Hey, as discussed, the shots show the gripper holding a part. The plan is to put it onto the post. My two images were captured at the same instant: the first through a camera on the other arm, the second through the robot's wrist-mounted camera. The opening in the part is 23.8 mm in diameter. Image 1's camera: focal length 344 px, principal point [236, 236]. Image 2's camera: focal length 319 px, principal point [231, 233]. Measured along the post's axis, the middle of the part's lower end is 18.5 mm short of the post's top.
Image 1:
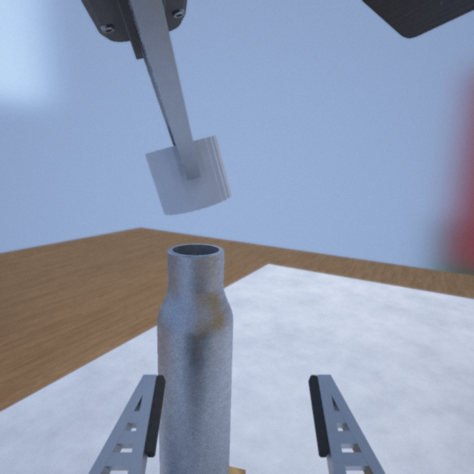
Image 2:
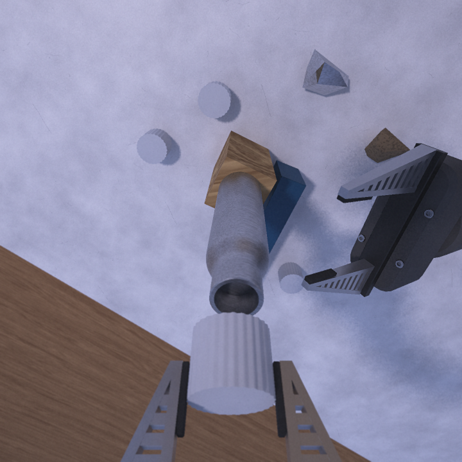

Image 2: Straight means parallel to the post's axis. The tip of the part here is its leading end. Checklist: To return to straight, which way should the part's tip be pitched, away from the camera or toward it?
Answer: The tip should be pitched 17° away from the camera.
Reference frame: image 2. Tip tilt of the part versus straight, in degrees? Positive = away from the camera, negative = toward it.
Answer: -17°
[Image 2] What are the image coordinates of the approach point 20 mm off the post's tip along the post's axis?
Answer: [235, 336]
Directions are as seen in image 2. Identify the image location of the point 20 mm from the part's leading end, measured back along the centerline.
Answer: [231, 389]
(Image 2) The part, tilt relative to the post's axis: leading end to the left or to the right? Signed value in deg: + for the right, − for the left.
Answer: -2
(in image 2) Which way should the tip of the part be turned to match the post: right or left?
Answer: Right
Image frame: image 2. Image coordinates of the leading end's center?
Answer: [231, 332]
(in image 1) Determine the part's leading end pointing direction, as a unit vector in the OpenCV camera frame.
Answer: [0.25, 0.93, 0.28]
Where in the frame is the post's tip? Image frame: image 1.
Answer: [196, 249]
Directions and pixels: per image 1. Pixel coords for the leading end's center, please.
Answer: [198, 203]
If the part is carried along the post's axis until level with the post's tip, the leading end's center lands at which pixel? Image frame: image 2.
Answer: [232, 298]
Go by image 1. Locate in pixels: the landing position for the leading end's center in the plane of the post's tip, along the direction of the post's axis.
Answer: [197, 248]
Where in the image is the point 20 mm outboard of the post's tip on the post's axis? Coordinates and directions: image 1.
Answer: [196, 200]
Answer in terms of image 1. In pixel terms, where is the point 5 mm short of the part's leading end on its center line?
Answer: [194, 191]
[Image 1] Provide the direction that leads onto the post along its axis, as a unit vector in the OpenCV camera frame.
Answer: [-0.03, 0.98, 0.20]
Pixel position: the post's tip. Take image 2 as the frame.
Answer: [236, 300]
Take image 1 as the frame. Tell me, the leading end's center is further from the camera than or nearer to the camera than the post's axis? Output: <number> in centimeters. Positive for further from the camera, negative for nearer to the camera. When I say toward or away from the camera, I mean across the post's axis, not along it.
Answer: 0.16
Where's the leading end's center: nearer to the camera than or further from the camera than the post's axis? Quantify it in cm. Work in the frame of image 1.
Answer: further, 0.16 cm
